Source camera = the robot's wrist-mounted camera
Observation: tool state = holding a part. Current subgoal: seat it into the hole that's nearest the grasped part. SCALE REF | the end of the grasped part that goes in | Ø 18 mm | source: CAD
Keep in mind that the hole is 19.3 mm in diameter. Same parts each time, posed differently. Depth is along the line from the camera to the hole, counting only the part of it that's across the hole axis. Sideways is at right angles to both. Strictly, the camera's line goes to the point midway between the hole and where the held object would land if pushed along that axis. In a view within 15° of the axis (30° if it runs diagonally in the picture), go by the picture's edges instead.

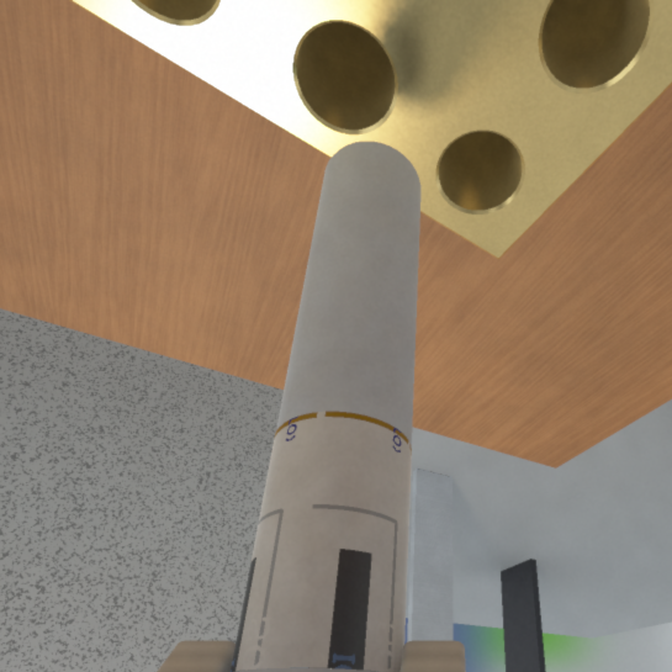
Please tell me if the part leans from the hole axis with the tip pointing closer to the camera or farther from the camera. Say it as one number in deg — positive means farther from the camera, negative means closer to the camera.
0.0
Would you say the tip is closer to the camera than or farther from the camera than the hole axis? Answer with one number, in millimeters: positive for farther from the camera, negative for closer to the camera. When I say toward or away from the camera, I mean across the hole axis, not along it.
4.7

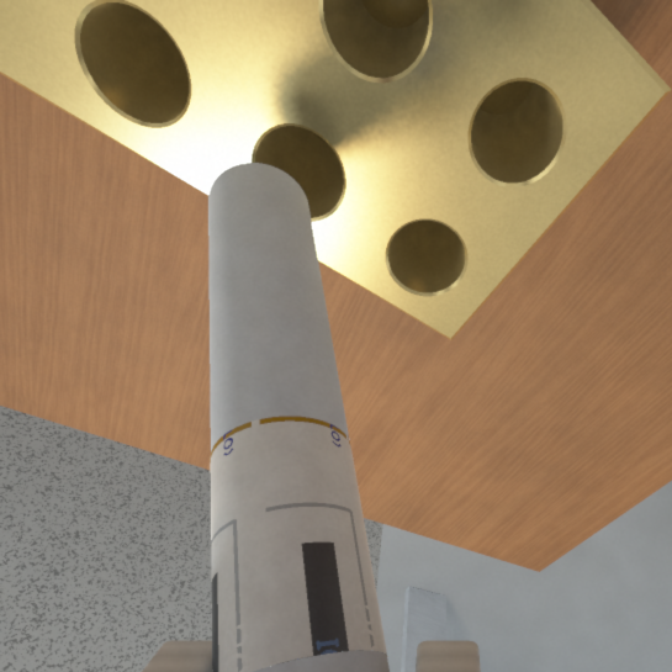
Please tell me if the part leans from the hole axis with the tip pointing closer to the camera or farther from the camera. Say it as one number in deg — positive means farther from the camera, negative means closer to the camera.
0.0

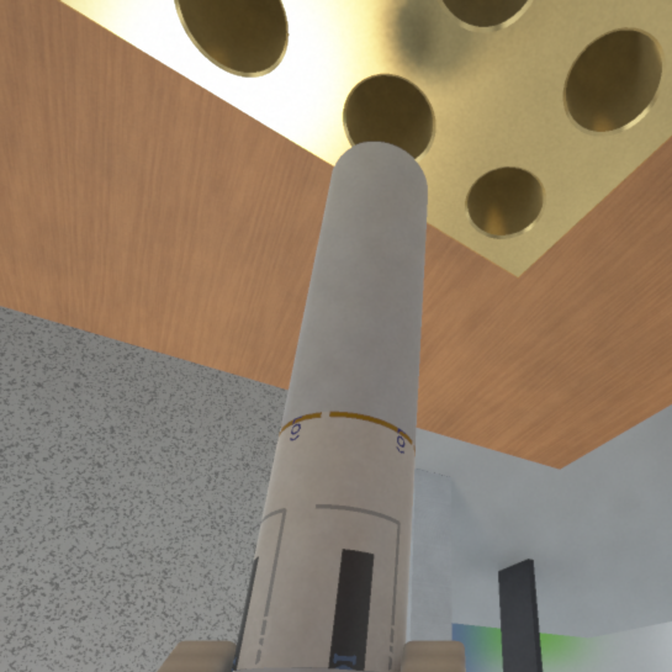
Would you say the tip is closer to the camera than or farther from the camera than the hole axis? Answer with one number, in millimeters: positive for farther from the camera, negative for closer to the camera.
-4.1

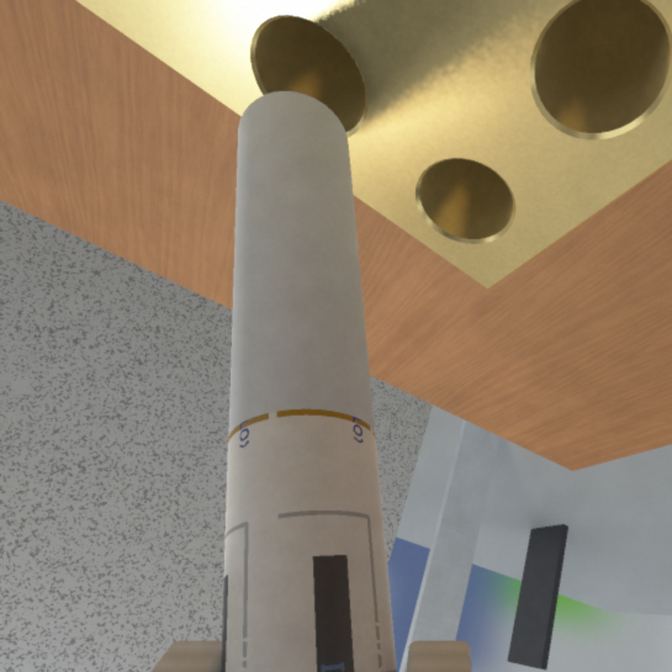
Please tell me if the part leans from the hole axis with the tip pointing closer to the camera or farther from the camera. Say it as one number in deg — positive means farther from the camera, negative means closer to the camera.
13.4
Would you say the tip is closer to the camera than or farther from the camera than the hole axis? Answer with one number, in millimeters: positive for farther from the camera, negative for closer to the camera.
2.9

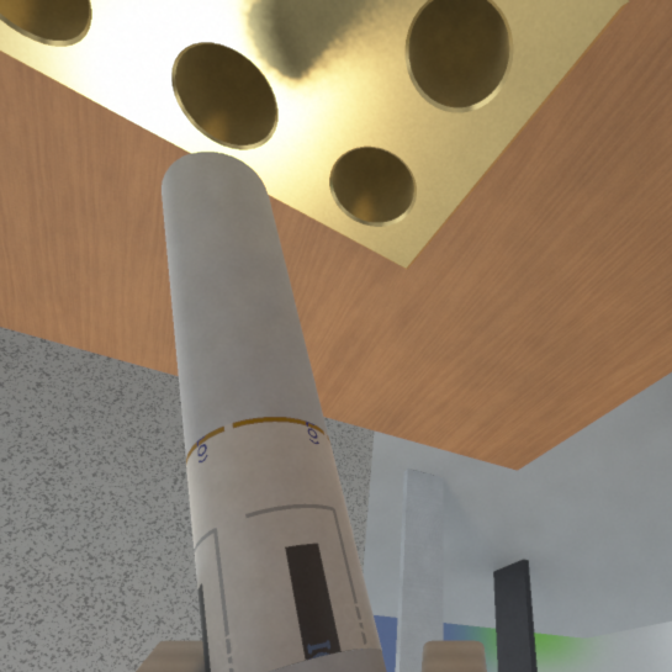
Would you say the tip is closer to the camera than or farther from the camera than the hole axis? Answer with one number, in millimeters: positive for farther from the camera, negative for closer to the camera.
0.3

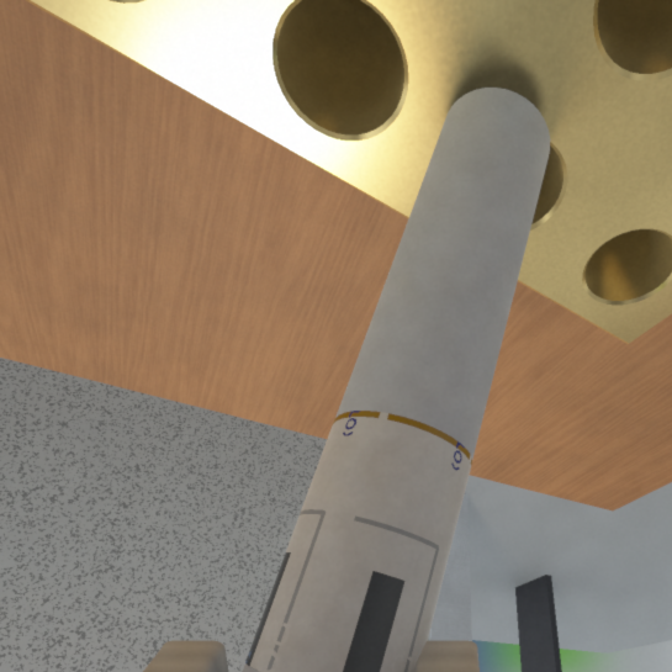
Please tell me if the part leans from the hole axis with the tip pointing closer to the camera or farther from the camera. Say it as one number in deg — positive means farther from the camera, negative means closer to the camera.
-5.8
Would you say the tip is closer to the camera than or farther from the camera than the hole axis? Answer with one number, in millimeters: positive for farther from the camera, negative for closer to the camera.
-10.9

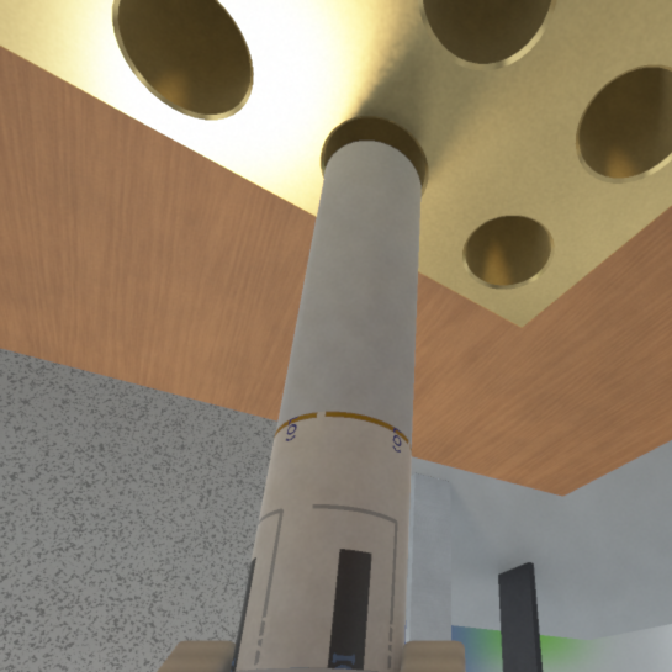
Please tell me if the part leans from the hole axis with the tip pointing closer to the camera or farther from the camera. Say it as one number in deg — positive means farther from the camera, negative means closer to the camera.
0.0
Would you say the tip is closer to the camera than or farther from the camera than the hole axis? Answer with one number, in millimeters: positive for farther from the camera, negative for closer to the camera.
0.0
